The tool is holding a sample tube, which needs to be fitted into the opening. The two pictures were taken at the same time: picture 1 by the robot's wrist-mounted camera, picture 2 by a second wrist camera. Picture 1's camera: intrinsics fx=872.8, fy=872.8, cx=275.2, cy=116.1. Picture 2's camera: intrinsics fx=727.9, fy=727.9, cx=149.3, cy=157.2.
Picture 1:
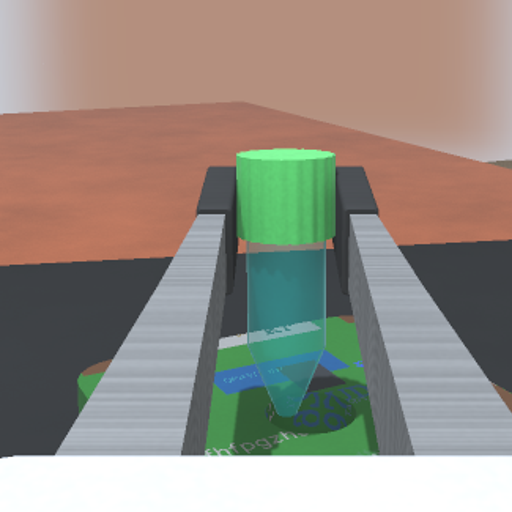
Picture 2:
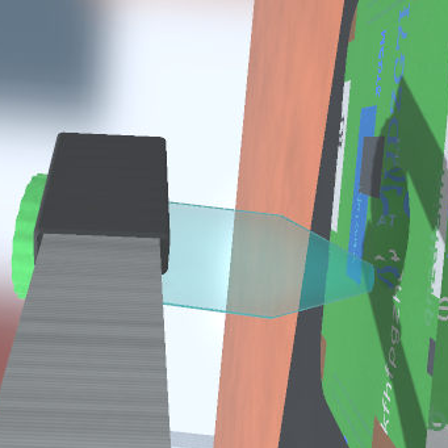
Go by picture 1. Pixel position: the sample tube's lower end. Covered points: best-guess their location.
(286, 412)

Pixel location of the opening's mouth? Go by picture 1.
(310, 412)

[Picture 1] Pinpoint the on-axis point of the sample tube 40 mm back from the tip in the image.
(285, 202)

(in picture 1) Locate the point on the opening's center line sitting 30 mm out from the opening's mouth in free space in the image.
(310, 263)

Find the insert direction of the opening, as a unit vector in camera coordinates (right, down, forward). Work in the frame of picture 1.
[0.01, 0.99, 0.12]

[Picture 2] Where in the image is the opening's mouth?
(390, 227)

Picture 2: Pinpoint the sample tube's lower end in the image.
(371, 278)

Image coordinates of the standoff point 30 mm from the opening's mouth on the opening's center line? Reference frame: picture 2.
(182, 208)

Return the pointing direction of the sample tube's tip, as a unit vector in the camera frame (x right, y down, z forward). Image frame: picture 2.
[0.99, 0.11, -0.11]

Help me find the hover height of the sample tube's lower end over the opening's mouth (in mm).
2.8 mm

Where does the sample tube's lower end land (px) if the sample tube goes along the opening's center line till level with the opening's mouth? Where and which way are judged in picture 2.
(392, 280)

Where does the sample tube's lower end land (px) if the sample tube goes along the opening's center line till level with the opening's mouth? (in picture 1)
(287, 427)

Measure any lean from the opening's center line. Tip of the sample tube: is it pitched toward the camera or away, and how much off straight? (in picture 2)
Toward, 2°

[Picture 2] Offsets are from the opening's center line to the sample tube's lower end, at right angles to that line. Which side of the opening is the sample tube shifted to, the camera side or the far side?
The camera side, 2.4 mm.

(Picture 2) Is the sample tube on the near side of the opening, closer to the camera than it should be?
Yes

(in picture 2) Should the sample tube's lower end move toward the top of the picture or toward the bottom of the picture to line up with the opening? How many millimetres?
Up, 7.4 mm

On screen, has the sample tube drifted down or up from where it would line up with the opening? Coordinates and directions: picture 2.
Down

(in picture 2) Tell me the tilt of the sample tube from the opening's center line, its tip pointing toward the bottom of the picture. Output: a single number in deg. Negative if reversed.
2
